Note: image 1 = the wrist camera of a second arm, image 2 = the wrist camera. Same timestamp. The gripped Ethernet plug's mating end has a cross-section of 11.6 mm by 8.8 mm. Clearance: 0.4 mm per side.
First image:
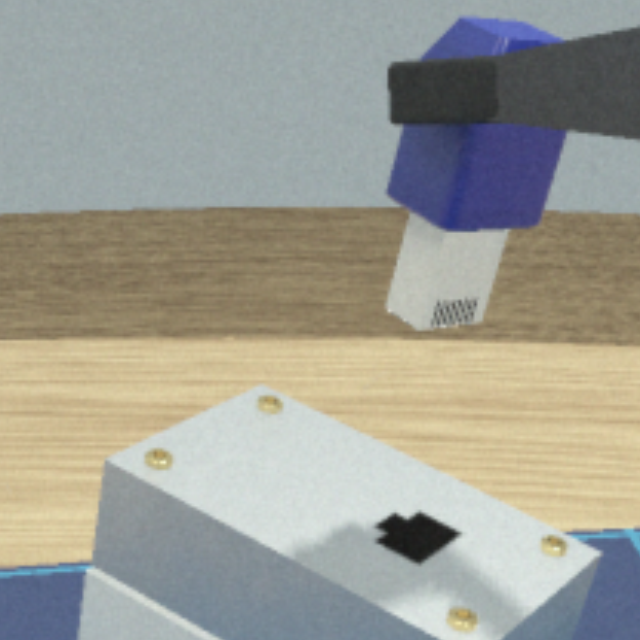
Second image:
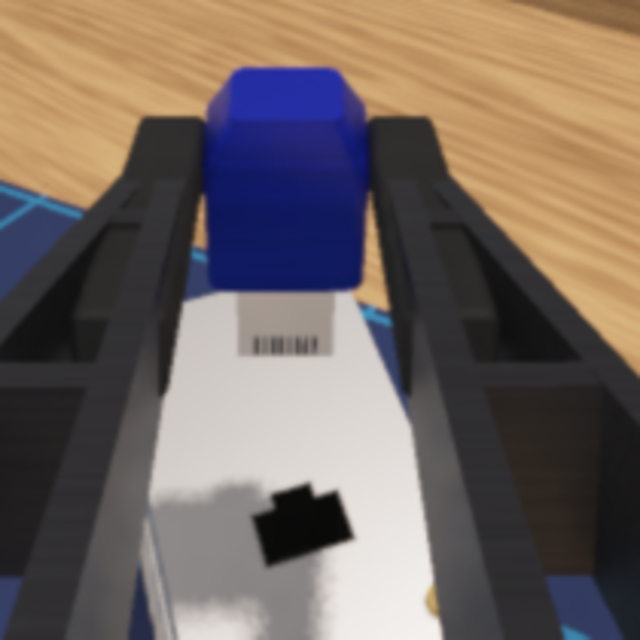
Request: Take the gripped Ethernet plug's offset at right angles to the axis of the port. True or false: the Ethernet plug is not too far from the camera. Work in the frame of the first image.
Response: False
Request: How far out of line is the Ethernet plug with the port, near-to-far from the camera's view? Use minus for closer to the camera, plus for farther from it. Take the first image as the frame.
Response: +2.5 mm
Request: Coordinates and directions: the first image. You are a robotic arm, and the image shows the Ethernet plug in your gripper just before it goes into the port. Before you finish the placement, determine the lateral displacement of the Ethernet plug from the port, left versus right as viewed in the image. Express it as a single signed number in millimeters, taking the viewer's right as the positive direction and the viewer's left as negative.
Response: -5.6 mm
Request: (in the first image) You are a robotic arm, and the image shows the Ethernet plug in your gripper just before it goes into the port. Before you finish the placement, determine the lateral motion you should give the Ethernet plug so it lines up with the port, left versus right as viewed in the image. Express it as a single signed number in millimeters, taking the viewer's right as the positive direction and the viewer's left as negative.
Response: +5.6 mm
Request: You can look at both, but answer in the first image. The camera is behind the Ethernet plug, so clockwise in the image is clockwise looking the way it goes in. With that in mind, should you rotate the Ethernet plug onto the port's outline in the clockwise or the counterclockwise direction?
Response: Rotate it in the counterclockwise direction.
